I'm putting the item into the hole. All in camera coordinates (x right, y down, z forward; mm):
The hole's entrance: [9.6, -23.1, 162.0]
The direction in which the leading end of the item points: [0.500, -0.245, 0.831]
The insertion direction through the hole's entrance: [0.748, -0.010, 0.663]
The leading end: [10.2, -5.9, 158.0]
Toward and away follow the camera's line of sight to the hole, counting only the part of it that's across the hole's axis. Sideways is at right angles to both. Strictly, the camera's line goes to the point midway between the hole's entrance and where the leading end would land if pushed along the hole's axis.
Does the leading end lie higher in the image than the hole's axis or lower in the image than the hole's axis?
lower
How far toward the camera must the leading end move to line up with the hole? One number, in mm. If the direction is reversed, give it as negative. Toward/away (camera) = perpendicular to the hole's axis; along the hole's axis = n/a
-5.4
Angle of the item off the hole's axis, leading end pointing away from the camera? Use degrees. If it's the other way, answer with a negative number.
19
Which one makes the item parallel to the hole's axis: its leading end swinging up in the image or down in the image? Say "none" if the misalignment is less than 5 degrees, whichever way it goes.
down
